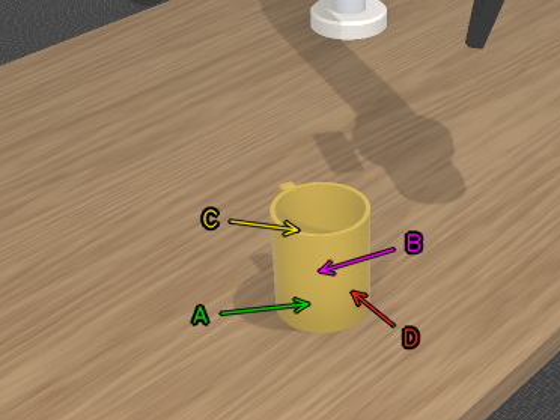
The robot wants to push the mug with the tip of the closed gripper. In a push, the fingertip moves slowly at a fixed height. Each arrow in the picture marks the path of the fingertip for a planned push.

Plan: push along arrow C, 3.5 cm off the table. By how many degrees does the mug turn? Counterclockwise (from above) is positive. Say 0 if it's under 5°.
-27
